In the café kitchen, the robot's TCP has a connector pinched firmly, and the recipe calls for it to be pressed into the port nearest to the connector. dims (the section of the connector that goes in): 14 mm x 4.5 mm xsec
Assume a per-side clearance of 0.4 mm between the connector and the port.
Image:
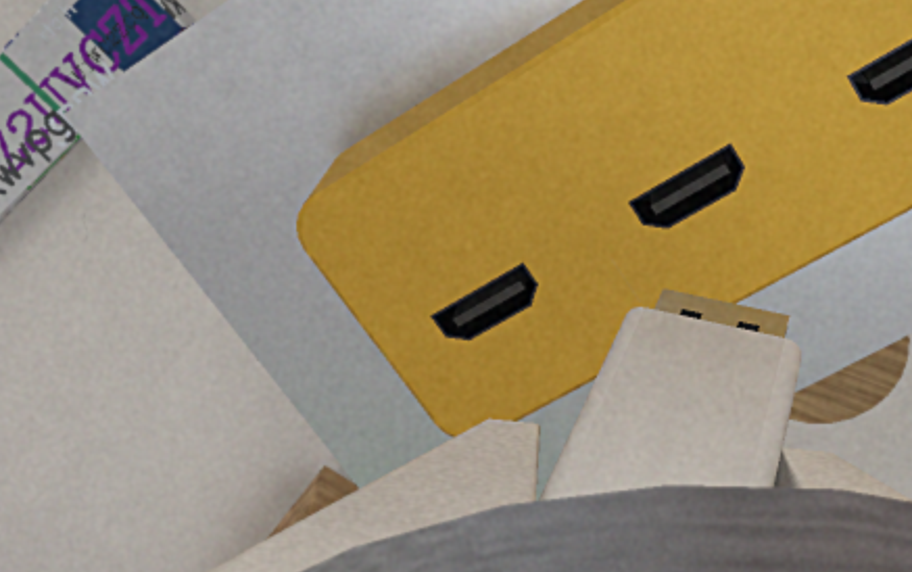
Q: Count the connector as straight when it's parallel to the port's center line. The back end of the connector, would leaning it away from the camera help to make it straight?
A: No

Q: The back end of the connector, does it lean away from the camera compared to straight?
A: Yes

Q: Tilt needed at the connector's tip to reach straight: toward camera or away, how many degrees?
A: Away, 4°

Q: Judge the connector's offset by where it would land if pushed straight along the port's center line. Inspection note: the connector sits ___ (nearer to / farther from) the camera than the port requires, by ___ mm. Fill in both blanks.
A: Farther from, 4.5 mm

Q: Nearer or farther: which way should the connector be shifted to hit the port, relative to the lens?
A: Nearer

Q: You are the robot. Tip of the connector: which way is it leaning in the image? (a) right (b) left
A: a

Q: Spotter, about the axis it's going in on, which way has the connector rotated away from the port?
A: Clockwise

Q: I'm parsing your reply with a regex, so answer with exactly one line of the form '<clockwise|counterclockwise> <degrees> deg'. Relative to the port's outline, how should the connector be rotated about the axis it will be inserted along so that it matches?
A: counterclockwise 38 deg

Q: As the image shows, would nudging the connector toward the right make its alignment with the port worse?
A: Yes

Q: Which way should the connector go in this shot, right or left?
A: It should go left.

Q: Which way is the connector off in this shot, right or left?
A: It's off to the right.
